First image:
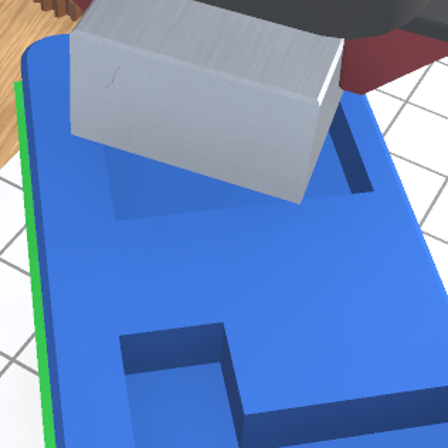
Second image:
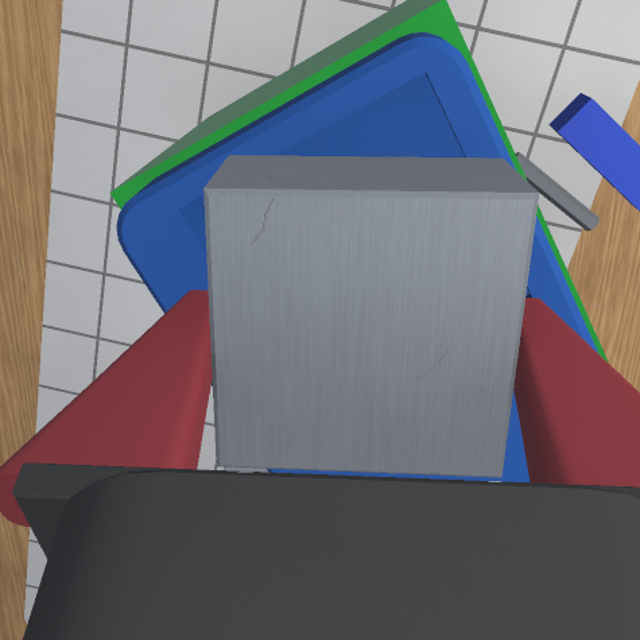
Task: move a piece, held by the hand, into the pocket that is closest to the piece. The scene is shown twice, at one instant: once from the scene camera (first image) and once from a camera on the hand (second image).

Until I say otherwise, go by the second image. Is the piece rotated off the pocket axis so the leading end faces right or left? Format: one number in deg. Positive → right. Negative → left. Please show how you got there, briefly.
Leading end at (359,283)
30 mm back along its center line: (362,338)
If it were straight, that would be at (356,340)
The difference has a component of 5.6 px right
At about 5.36 px/mm, that's 5.6 / 5.36 = 1.0 mm
Its tail end leans asin(1.0 / 30) = 2° that way, so its leading end points left
Final answer: -2

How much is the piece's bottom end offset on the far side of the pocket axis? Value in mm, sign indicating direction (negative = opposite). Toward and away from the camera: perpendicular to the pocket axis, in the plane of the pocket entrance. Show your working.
The second image: leading end at (359,283), pocket at (360,263)
The first image: leading end at (221,94), pocket at (222,114)
Let g be the gap along the axis, d the offset away from the second image's camera, and s the offset to the right in the second image
s ≈ 0.0 mm
In the second image it looks 4.4 mm out along the axis: 0.33 g + 0.94 d = 4.4
In the first image it looks 4.9 mm out along the axis: 0.71 g - 0.67 d - 0.2 s = 4.9
Solving: g = 8.5 mm, d = 1.7 mm
Final answer: 1.7

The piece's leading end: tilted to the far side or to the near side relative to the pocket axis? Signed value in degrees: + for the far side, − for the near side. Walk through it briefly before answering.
If it were straight, the piece would be seen about 21° from end-on
It's seen about 20° from end-on
Its tail end leans 21 - 20 = 1° to the near side, so its leading end points to the far side
Final answer: 1

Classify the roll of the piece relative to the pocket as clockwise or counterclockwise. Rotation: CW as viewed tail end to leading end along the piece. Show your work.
Across its leading end, its midline runs from (237,280) to (483,286)
Matched to the pocket, that would run from (254,335) to (473,227)
So it's rolled about 29° clockwise
Final answer: Clockwise
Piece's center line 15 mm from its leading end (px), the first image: (226,49)
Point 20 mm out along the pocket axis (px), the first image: (226,55)
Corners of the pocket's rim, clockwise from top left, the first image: (87,45), (310,25), (374,191), (115,221)
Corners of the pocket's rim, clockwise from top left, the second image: (177,209), (425,71), (542,318), (307,418)
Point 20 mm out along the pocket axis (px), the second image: (359,295)
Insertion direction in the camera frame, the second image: [0.11, -0.40, 0.91]
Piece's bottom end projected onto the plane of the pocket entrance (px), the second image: (360,270)
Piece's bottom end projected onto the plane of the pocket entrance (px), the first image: (219,118)
